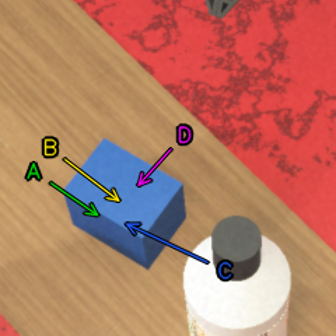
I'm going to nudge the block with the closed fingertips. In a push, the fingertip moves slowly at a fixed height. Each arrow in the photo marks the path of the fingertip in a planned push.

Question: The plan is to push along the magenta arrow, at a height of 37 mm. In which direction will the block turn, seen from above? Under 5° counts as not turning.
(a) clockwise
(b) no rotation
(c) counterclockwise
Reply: b
